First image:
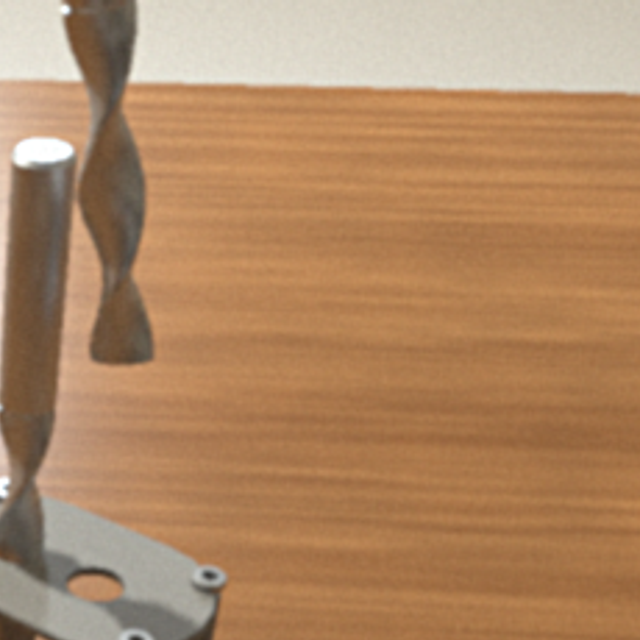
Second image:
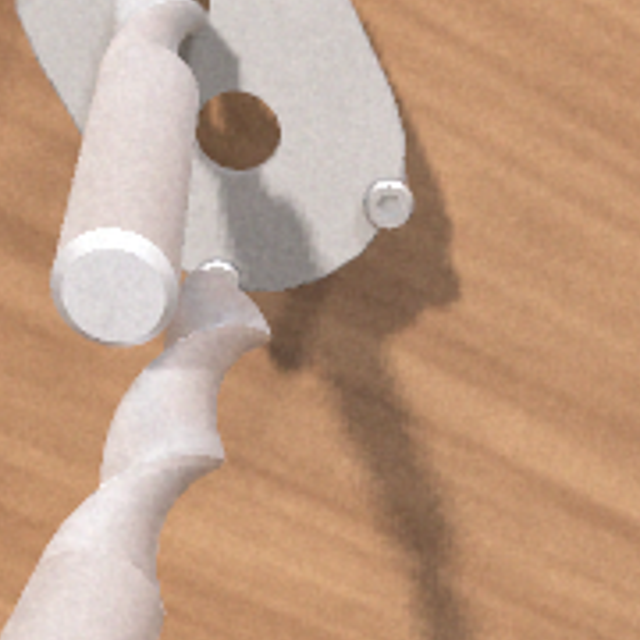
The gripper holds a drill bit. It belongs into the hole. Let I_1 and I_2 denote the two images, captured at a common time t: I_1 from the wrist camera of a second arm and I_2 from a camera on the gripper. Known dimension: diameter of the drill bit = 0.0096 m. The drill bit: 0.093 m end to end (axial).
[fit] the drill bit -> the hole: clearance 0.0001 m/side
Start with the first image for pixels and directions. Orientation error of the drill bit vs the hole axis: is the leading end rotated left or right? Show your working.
Leading end at (122, 358)
50 mm back along its center line: (99, 11)
If it were straight, that would be at (163, 5)
The difference has a component of 62.5 px left
At about 7.91 px/mm, that's 62.5 / 7.91 = 7.9 mm
Its tail end leans asin(7.9 / 50) = 9° that way, so its leading end points right
Answer: right
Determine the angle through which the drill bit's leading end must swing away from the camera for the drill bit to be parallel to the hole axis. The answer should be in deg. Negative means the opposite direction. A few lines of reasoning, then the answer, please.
If it were straight, the drill bit would be seen about 62° from end-on
It's seen about 61° from end-on
Its tail end leans 62 - 61 = 1° closer to the camera, so its leading end points farther from the camera
Answer: -1
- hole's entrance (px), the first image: (95, 583)
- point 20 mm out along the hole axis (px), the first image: (107, 483)
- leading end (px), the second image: (228, 307)
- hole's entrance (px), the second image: (237, 134)
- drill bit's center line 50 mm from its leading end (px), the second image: (101, 593)
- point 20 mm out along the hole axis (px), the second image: (233, 208)
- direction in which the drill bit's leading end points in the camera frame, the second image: [0.10, -0.61, 0.79]
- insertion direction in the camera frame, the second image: [-0.05, -0.66, 0.75]
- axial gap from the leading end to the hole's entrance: 42.0 mm
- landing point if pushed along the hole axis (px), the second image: (237, 134)
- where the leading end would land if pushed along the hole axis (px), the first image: (95, 583)
